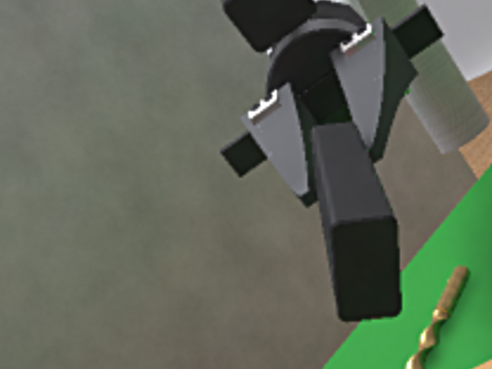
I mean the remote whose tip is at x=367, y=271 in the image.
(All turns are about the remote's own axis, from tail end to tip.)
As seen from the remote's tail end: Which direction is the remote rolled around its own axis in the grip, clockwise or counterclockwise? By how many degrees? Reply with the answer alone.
30° counterclockwise

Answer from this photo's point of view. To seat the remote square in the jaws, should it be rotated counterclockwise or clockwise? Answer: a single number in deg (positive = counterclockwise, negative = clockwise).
30

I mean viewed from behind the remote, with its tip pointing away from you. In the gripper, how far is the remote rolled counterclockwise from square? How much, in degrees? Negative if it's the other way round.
30
